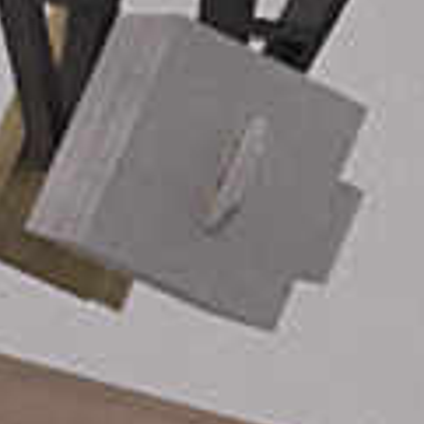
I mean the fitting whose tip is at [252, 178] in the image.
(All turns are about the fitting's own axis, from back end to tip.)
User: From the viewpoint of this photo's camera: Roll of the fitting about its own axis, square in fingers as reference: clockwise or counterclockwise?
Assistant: Clockwise
